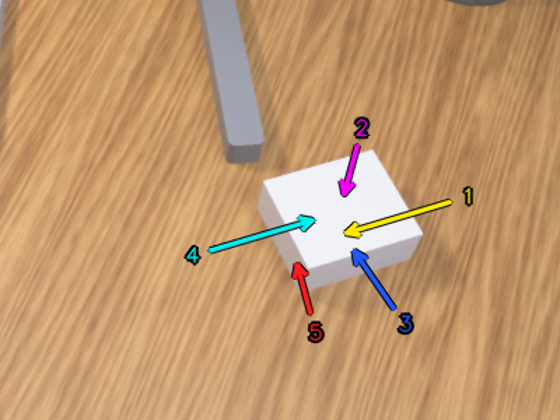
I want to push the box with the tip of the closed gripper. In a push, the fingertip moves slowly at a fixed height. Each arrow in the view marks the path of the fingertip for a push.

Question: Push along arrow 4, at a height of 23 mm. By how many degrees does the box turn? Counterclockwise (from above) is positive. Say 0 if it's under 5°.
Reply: 0
